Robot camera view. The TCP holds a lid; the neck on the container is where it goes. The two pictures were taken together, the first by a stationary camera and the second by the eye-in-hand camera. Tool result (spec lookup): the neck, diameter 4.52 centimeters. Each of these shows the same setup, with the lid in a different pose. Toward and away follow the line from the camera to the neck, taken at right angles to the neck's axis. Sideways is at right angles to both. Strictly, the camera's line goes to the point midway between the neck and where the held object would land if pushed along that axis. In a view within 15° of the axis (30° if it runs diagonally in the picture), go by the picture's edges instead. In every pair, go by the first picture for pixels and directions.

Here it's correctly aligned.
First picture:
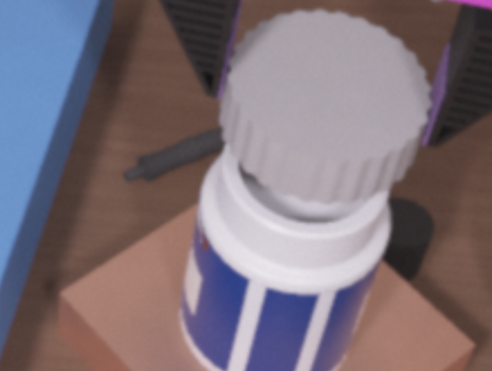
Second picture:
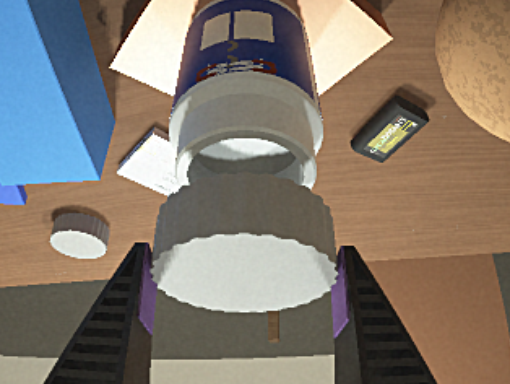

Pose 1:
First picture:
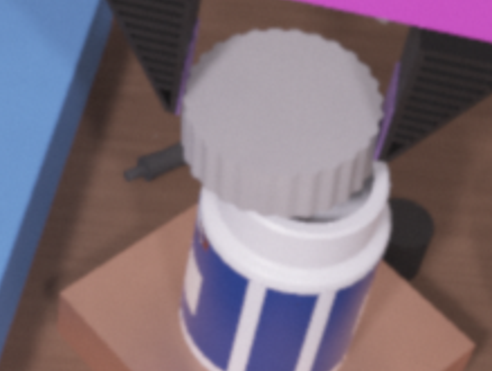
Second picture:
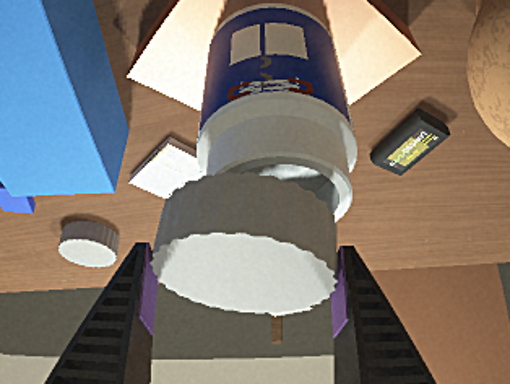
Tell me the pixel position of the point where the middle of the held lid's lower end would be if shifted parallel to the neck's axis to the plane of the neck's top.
(273, 161)

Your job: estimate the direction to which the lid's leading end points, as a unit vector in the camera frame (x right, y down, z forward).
[0.07, 0.70, 0.72]

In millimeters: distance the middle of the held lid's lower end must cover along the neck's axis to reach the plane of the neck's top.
9 mm

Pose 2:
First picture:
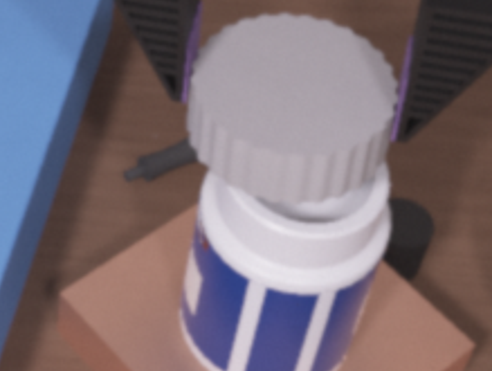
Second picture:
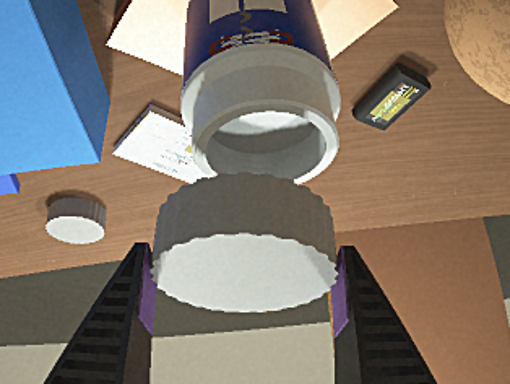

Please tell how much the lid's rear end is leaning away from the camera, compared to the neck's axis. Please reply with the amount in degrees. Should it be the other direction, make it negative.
3.7

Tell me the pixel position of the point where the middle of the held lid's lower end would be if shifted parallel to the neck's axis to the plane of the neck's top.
(274, 180)

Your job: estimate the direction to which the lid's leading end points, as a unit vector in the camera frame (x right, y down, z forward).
[0.03, 0.74, 0.68]

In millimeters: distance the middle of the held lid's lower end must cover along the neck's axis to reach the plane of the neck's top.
22 mm

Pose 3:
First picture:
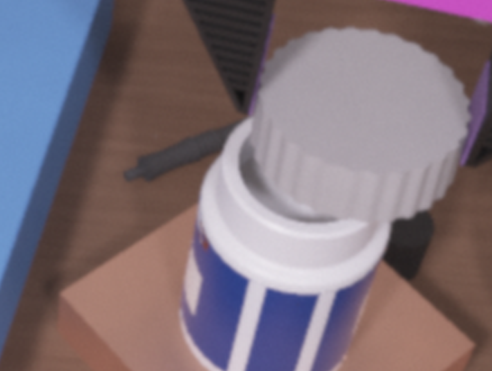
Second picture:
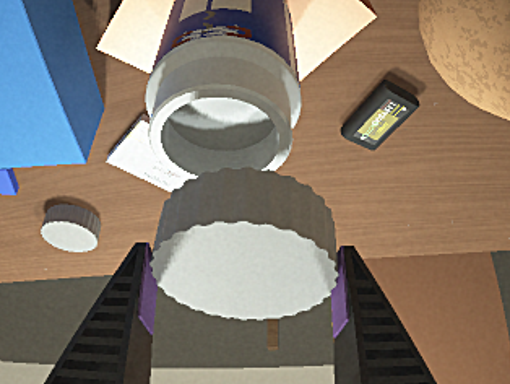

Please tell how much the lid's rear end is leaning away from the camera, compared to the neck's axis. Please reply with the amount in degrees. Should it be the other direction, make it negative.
4.4

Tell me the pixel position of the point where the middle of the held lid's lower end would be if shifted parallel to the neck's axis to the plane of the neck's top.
(334, 205)

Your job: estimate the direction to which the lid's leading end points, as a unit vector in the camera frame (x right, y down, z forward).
[0.00, 0.74, 0.67]

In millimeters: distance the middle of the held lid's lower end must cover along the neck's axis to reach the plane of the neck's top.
25 mm
